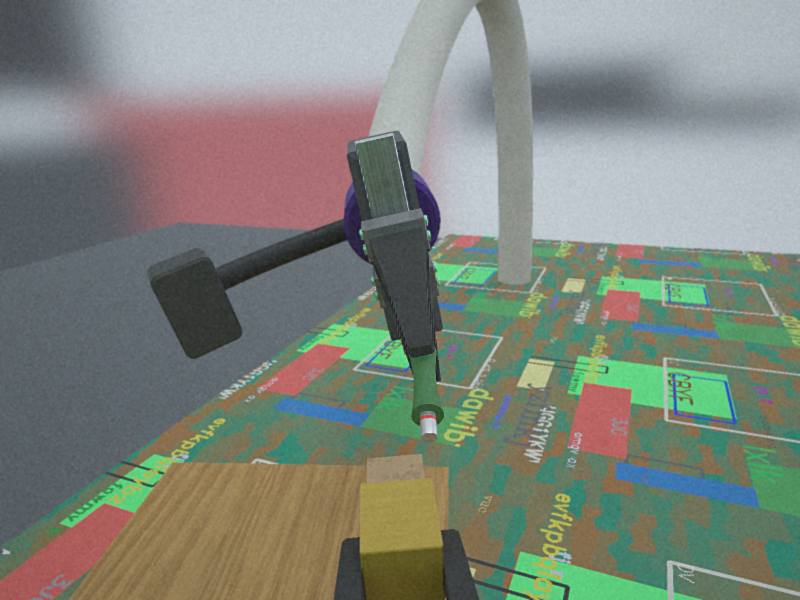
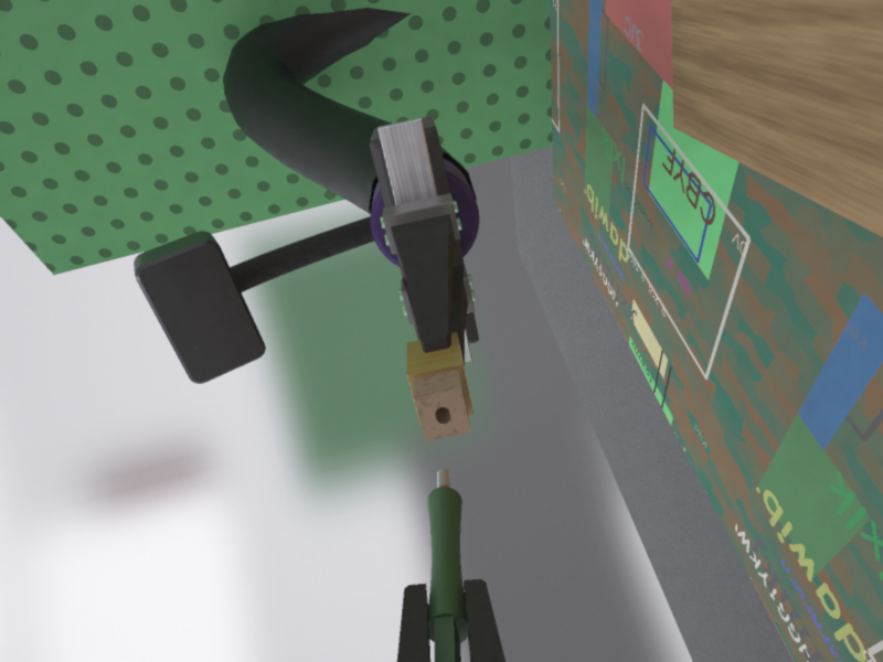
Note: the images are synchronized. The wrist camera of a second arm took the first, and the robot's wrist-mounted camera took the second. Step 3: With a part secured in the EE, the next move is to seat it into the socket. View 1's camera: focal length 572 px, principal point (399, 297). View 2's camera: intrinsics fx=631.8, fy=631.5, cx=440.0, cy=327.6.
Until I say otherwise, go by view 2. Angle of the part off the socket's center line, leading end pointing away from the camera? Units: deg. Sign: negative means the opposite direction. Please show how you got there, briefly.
Leading end at (444, 474)
30 mm back along its center line: (446, 569)
If it were straight, that would be at (452, 562)
The difference has a component of 6.4 px further from the camera
At about 3.56 px/mm, that's 6.4 / 3.56 = 1.8 mm
Its rear end leans asin(1.8 / 30) = 3° that way, so its leading end points nearer to the camera
=> -3
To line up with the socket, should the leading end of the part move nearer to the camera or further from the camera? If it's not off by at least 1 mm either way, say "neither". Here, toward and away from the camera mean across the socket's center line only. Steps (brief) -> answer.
View 2: leading end at (444, 474), socket at (443, 415)
View 1: leading end at (429, 437), socket at (395, 476)
Let g be the gap along the axis, d the offset away from view 2's camera, and s the offset to the right in view 2
s ≈ -1.2 mm
In view 2 it looks 14.9 mm out along the axis: 0.53 g + 0.85 d + 0.01 s = 14.9
In view 1 it looks 10.0 mm across the axis (right is positive): 0.99 d + 0.12 s = 10.0
Solving: g = 11.7 mm, d = 10.2 mm
=> nearer
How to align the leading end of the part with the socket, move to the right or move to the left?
right
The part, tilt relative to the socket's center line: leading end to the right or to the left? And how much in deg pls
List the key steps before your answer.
Leading end at (444, 474)
30 mm back along its center line: (446, 569)
If it were straight, that would be at (452, 562)
The difference has a component of 6.8 px to the left
At about 4.72 px/mm, that's 6.8 / 4.72 = 1.4 mm
Its rear end leans asin(1.4 / 30) = 3° that way, so its leading end points to the right
=> 3 degrees right
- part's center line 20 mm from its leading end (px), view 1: (425, 394)
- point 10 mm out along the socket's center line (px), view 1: (394, 451)
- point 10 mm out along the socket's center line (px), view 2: (445, 436)
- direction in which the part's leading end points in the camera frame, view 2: [-0.01, -0.47, 0.88]
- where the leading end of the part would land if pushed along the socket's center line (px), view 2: (441, 448)
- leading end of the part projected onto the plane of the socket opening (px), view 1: (434, 465)
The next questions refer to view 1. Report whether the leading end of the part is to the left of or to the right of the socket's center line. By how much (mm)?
10.1 mm right
